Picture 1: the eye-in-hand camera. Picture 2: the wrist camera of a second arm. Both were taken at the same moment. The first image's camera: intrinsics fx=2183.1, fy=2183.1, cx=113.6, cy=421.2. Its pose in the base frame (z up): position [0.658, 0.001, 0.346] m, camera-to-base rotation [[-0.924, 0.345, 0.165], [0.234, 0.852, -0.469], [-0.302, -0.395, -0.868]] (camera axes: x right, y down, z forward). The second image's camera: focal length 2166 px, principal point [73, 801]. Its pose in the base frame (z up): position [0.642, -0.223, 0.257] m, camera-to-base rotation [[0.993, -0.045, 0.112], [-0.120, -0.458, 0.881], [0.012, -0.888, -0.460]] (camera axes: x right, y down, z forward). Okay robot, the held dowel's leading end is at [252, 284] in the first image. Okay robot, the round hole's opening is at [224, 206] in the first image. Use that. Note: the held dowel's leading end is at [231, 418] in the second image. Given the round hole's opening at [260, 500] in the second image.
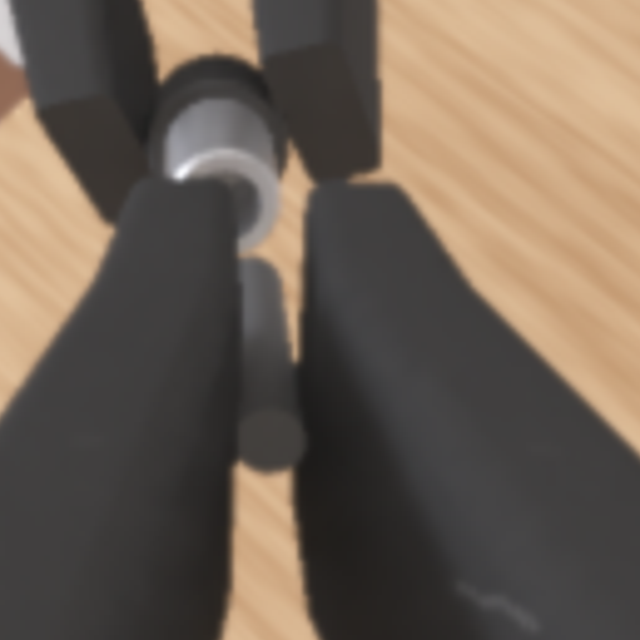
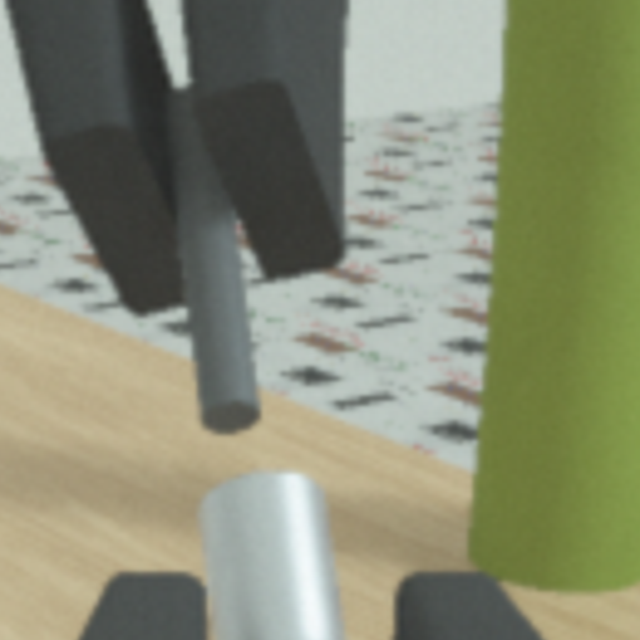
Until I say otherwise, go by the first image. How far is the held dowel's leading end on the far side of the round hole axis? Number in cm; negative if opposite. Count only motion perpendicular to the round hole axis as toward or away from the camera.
0.3
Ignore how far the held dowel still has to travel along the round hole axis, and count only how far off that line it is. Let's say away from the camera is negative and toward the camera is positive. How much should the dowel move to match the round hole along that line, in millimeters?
+3 mm
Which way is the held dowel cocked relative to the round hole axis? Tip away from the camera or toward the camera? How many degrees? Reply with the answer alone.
0°
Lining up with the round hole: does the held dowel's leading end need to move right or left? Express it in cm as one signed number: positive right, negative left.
-0.1
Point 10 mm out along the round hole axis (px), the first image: [228, 250]
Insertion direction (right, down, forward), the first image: [0.02, -0.40, 0.92]
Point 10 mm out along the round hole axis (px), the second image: [243, 375]
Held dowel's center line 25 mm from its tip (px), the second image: [194, 132]
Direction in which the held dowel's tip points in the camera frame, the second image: [0.08, 0.92, -0.38]
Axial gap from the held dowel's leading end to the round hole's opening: 0.9 cm
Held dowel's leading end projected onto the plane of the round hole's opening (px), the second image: [245, 526]
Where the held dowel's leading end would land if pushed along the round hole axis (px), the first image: [247, 244]
